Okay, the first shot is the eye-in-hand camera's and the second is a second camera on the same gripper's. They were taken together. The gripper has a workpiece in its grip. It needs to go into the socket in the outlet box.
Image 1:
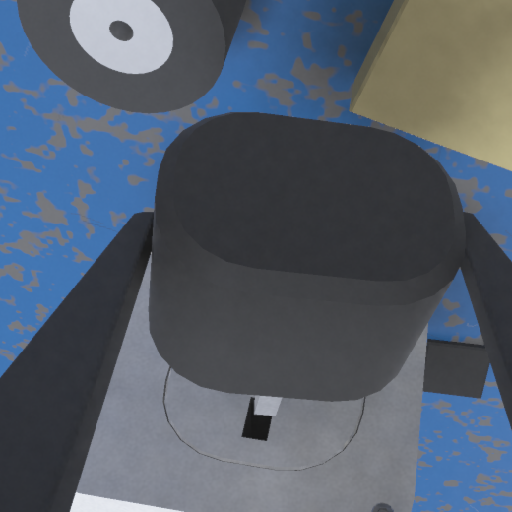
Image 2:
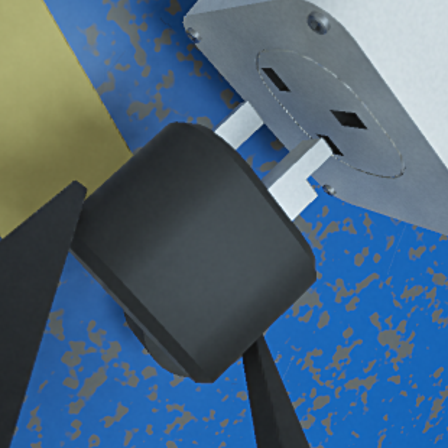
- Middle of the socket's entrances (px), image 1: x=265, y=385
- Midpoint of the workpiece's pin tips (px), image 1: x=266, y=360
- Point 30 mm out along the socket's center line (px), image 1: x=266, y=296
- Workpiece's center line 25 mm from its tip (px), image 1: x=286, y=292
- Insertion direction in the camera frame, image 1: [-0.04, 0.65, 0.76]
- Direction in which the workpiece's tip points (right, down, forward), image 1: [-0.17, 0.58, 0.80]
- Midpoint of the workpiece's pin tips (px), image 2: x=301, y=146
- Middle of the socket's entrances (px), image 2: x=327, y=116
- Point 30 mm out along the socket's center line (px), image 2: x=239, y=220
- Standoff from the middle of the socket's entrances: 9 mm
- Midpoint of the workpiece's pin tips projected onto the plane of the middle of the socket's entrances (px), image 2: x=326, y=116
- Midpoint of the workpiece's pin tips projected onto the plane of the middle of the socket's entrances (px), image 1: x=266, y=384

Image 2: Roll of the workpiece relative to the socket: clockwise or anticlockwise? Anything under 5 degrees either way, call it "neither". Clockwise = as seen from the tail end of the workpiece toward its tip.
Anticlockwise

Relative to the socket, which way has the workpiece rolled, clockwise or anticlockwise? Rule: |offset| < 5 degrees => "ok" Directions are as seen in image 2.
Anticlockwise

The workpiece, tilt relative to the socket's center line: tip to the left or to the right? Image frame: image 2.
Right

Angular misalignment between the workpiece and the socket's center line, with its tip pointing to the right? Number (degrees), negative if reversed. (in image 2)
5.9

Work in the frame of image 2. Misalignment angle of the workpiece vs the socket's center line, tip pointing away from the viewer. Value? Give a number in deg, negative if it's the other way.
7.2

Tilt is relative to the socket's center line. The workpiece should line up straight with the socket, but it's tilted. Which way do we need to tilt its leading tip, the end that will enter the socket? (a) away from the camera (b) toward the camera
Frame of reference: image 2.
b

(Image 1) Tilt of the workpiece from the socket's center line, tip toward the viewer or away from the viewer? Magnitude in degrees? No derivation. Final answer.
Away, 4.9 degrees

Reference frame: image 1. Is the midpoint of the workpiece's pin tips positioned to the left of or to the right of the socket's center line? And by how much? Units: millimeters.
0 mm
